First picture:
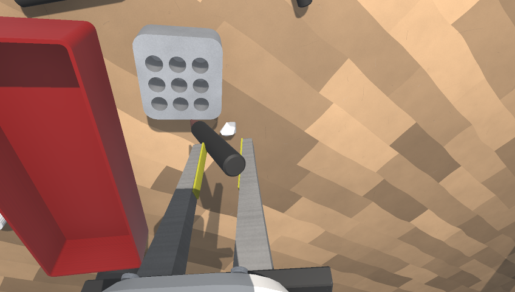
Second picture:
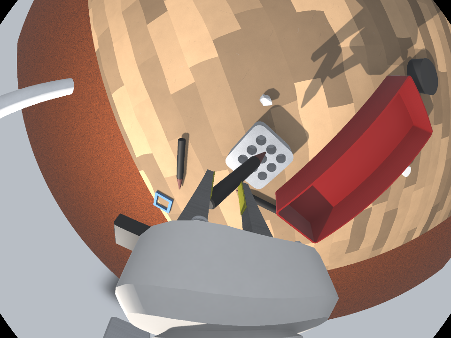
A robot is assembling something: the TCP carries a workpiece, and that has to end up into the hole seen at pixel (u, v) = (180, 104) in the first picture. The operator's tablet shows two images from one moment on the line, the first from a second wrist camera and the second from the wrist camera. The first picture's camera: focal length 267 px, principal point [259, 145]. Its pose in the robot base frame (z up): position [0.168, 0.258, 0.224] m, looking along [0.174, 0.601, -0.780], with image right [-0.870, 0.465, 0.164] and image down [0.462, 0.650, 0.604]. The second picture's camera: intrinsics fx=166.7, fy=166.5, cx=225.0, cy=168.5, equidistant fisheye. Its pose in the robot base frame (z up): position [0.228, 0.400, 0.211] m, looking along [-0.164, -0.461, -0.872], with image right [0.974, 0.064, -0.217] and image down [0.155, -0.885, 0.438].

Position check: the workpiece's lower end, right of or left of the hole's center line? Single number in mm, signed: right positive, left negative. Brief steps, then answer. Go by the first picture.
Leading end at [191, 120], hole at [180, 104]
Gap along the axis ≈ 26.0 mm
Pushed straight in, it lands at [192, 103]
Its miss has a component of 11.8 px right
Scale that way ≈ 1.29 px/mm
Offset = 11.8 / 1.29 = 9.1 mm
Answer: 9.1
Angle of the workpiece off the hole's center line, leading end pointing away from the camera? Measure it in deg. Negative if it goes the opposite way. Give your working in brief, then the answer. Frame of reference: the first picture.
Leading end at [191, 120]
50 mm back along its center line: [211, 141]
If it were straight, that would be at [188, 165]
The difference has a component of 22.3 px towards the camera
At about 1.34 px/mm, that's 22.3 / 1.34 = 16.6 mm
Its back end leans asin(16.6 / 50) = 19° that way, so its leading end points away from the camera
Answer: 19
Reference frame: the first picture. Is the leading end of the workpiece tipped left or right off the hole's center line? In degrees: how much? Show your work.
Leading end at [191, 120]
50 mm back along its center line: [211, 141]
If it were straight, that would be at [188, 165]
The difference has a component of 19.2 px right
At about 1.75 px/mm, that's 19.2 / 1.75 = 11.0 mm
Its back end leans asin(11.0 / 50) = 13° that way, so its leading end points left
Answer: 13° left
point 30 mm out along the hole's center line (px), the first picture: [177, 124]
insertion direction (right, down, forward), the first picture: [-0.16, -0.60, 0.78]
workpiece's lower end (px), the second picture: [265, 152]
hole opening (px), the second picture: [271, 149]
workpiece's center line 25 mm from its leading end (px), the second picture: [254, 162]
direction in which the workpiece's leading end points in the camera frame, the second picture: [0.58, -0.43, 0.69]
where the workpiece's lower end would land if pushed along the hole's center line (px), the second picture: [265, 144]
